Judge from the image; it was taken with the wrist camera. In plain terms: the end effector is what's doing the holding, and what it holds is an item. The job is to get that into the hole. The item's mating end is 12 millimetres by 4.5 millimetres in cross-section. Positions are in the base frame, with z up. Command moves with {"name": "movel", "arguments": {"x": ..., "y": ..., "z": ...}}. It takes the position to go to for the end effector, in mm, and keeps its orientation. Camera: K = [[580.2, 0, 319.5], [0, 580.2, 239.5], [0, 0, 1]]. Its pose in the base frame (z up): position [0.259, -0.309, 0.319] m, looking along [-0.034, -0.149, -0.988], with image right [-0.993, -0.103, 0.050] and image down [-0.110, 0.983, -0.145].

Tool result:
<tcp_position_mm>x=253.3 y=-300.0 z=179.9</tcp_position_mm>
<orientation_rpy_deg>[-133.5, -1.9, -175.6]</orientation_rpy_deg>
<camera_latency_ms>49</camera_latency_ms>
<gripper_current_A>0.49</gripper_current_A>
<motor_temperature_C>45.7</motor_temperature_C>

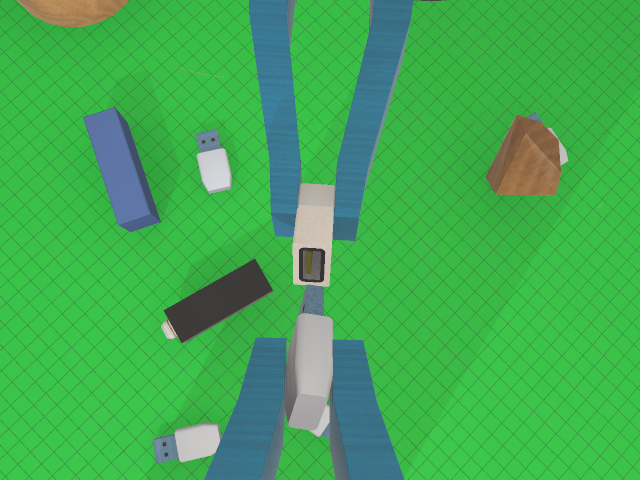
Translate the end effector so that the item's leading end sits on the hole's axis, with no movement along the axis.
{"name": "movel", "arguments": {"x": 253.9, "y": -300.2, "z": 180.2}}
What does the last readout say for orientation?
[-133.5, -1.9, -175.6]
